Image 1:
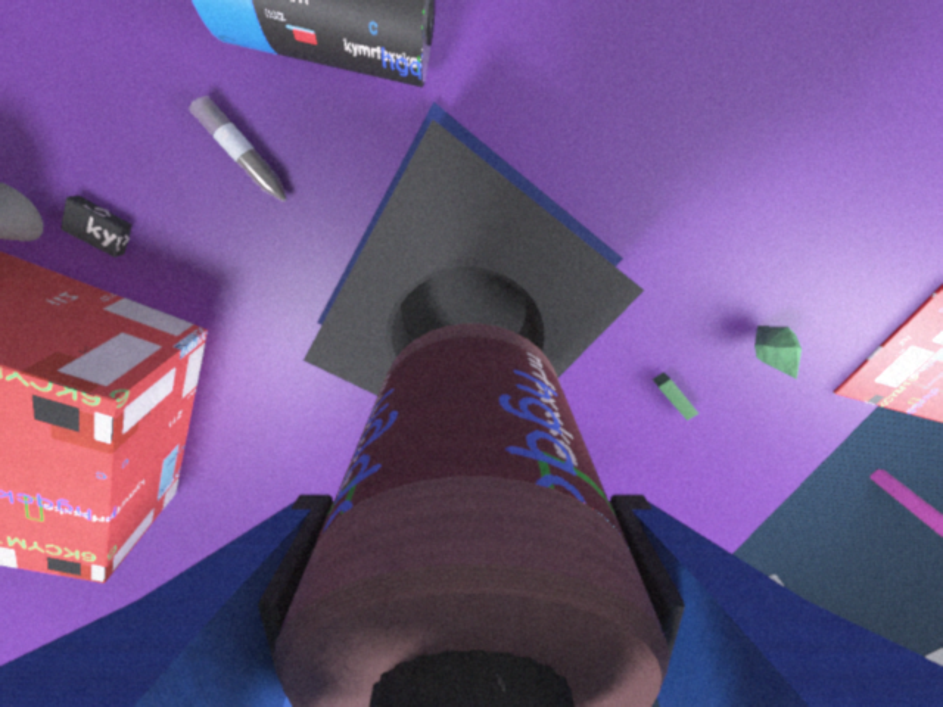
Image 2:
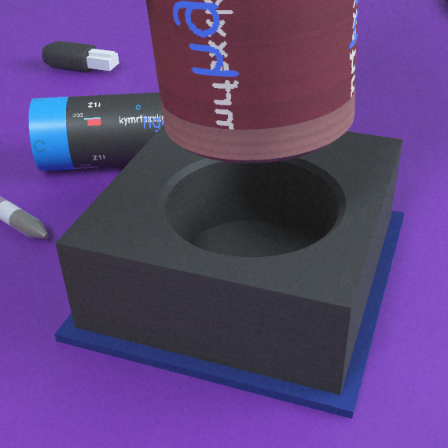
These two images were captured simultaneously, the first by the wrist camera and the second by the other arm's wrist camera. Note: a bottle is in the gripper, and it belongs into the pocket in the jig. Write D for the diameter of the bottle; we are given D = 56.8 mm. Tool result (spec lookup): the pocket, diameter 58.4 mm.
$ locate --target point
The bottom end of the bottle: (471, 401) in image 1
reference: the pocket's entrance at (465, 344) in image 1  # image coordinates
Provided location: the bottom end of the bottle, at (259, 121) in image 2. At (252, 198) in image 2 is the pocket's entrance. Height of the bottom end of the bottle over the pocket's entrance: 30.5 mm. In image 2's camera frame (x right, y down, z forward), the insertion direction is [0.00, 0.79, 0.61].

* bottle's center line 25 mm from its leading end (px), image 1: (471, 456)
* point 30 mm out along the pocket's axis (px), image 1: (468, 390)
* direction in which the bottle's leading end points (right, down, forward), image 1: [0.00, -0.46, 0.89]
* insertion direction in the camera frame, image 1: [-0.04, -0.52, 0.85]
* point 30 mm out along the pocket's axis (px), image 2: (252, 117)
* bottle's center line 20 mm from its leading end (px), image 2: (255, 56)
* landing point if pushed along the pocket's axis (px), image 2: (258, 204)
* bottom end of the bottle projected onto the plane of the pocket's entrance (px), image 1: (468, 353)
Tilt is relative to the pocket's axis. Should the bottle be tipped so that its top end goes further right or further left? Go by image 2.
right
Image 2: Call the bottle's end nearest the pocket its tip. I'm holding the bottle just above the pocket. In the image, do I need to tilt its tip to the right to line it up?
No
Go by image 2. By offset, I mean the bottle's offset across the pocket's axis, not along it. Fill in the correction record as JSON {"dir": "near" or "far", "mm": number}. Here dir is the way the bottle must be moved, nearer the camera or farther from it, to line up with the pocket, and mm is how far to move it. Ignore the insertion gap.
{"dir": "far", "mm": 4}
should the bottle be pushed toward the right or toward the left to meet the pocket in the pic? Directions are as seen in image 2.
toward the left
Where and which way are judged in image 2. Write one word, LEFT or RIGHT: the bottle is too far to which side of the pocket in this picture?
RIGHT
